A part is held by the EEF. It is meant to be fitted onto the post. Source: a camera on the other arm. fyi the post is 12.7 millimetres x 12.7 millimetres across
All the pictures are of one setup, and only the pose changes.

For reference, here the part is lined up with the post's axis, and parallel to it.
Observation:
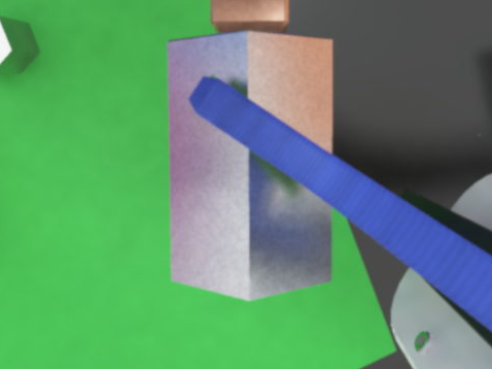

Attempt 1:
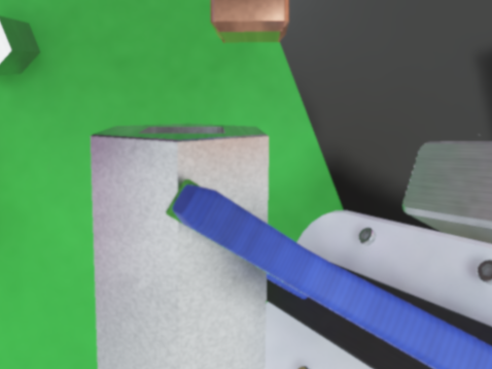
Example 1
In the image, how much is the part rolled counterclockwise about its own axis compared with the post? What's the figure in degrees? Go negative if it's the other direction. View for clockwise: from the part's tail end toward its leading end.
-7
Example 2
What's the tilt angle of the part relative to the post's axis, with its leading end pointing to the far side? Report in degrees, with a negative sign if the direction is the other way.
-4
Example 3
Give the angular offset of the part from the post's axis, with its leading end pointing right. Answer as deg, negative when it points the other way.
1
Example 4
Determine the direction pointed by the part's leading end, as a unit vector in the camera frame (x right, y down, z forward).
[0.01, -0.99, -0.11]
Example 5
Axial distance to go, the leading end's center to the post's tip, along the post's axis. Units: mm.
15.9 mm

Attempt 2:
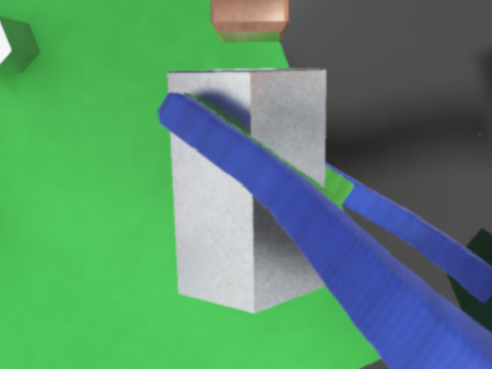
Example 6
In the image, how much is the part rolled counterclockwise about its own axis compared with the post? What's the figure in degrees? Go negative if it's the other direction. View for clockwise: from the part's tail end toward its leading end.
-5
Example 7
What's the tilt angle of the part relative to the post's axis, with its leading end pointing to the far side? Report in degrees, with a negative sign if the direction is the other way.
-7
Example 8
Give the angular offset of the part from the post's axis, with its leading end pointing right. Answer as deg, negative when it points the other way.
-1
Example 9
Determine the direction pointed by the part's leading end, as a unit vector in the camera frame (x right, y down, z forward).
[-0.02, -0.98, -0.18]
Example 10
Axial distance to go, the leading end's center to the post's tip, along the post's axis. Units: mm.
5.3 mm

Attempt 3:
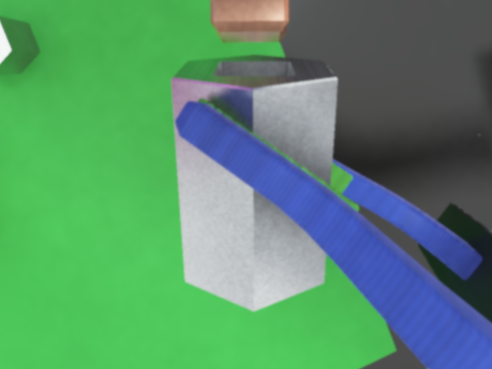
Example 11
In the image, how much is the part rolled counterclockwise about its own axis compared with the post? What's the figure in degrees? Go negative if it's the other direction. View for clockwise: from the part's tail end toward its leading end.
0
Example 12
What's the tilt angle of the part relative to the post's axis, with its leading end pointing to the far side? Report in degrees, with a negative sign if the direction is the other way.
-17
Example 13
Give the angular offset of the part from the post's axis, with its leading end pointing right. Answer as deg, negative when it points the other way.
0
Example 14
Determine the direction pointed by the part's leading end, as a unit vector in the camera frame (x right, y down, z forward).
[0.00, -0.94, -0.35]
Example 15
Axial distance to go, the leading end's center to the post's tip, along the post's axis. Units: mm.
5.5 mm

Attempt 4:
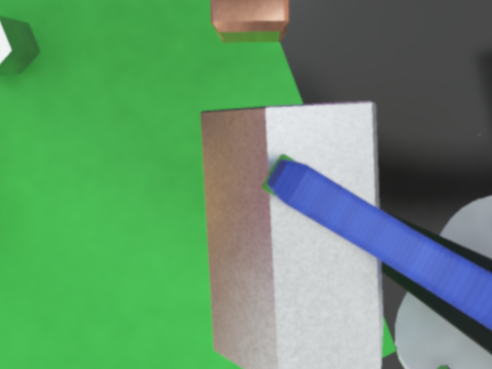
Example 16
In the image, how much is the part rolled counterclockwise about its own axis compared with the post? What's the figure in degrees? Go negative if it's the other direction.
17
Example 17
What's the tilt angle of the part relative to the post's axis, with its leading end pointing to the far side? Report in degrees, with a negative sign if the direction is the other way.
0
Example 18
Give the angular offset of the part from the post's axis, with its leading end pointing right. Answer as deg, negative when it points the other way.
-2
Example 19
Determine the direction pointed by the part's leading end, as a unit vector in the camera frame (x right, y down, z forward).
[-0.05, -1.00, -0.06]
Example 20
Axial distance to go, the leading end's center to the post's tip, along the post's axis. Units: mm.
12.2 mm

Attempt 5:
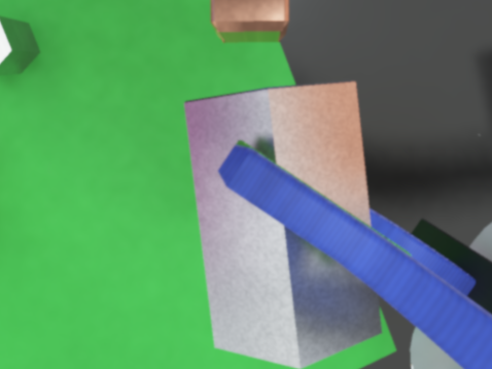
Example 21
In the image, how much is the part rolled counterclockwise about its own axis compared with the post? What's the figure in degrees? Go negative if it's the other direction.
1
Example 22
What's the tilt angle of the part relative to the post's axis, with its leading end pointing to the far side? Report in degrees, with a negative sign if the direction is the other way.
0
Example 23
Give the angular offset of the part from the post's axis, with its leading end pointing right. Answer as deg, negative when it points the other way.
-6
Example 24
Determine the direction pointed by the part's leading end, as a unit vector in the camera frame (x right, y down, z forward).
[-0.12, -0.99, -0.05]
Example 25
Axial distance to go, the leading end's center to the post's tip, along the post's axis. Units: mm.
9.9 mm

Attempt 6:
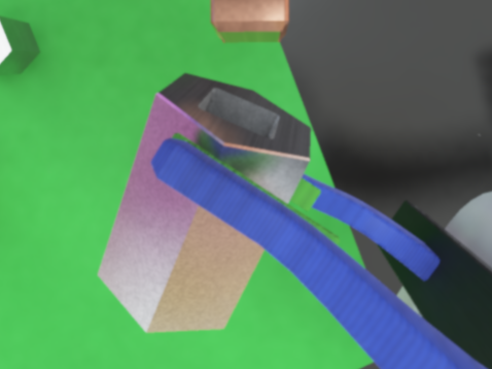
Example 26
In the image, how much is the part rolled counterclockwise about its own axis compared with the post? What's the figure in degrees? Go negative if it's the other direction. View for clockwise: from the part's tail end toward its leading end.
3
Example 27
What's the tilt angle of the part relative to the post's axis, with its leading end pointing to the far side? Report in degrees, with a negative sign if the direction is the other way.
-22
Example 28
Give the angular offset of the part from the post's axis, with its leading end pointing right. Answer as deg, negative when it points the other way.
22
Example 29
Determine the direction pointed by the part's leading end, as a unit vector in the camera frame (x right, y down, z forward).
[0.37, -0.84, -0.39]
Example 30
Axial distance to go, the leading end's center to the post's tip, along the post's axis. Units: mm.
12.9 mm

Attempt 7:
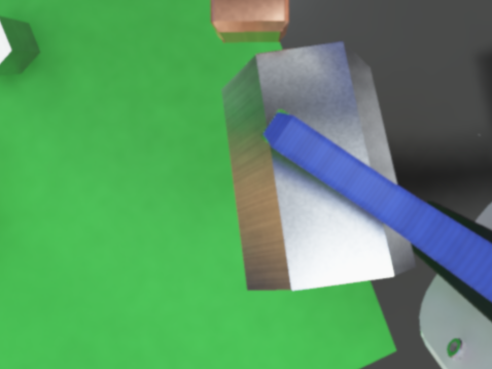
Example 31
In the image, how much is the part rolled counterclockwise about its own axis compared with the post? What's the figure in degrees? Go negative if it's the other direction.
-30
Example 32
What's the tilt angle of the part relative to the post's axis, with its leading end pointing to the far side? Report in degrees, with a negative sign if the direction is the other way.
18
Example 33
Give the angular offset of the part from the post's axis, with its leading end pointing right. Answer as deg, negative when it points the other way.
-8
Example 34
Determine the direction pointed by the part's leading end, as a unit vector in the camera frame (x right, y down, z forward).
[-0.14, -0.95, 0.27]
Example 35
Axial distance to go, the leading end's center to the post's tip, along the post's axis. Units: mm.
5.9 mm
